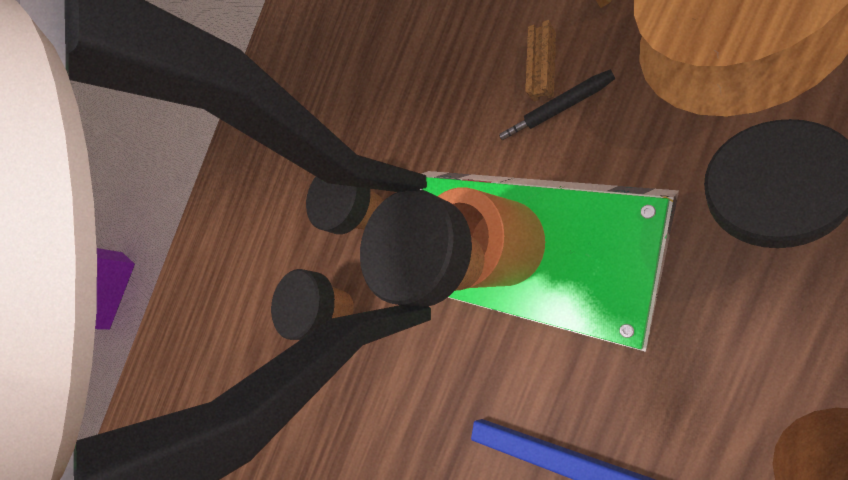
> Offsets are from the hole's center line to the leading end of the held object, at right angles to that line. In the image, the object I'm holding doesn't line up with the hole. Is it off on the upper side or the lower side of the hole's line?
lower
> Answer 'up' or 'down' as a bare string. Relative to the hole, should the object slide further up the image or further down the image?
up
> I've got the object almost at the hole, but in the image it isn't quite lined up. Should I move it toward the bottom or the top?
top
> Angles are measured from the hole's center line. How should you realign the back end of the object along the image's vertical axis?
Tilt it down
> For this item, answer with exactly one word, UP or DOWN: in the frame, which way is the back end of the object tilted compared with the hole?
UP
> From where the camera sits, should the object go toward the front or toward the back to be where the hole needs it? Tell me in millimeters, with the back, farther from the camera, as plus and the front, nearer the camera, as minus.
+3.2 mm
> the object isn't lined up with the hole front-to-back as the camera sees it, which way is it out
forward, toward the camera
